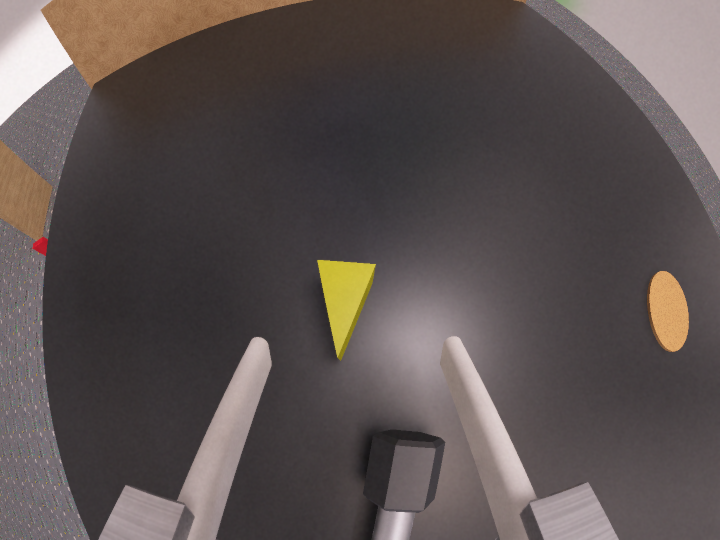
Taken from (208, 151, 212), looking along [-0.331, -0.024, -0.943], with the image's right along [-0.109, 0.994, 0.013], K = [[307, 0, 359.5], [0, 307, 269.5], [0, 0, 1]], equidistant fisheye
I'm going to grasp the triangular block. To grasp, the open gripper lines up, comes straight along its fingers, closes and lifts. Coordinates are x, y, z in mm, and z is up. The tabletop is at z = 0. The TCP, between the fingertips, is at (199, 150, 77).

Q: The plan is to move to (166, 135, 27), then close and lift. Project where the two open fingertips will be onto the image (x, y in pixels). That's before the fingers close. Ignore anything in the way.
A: (278, 302) and (399, 302)

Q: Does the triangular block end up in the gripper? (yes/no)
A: yes
